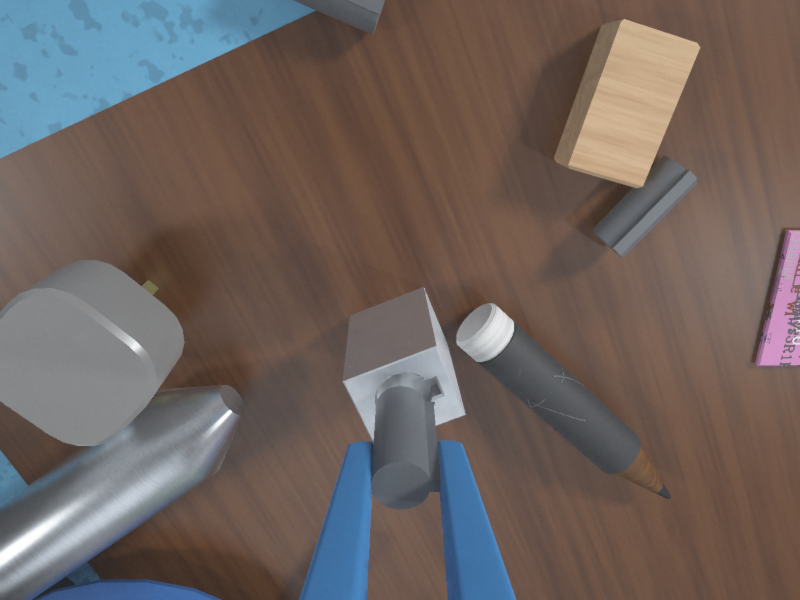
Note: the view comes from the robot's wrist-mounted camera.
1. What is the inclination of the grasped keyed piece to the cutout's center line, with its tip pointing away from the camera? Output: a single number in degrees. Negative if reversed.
-3

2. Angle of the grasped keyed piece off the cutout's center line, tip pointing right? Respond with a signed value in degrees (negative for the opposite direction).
2

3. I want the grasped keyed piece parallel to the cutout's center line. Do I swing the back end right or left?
right

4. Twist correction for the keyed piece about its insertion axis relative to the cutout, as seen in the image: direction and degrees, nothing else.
counterclockwise 21°

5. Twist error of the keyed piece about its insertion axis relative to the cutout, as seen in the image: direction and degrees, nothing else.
clockwise 21°

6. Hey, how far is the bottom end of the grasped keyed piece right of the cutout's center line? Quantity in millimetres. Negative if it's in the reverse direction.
-1.3
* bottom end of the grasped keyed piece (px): [400, 407]
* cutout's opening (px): [405, 399]
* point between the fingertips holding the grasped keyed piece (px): [405, 450]
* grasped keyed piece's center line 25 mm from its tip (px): [400, 473]
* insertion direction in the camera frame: [-0.03, -0.35, 0.94]
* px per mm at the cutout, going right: 3.9
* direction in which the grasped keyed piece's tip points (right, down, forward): [0.00, -0.40, 0.91]

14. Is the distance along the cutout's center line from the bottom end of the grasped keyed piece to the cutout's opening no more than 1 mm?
no
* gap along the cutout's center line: 3.3 mm
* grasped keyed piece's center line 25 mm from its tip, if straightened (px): [404, 467]
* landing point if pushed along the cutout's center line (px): [400, 400]
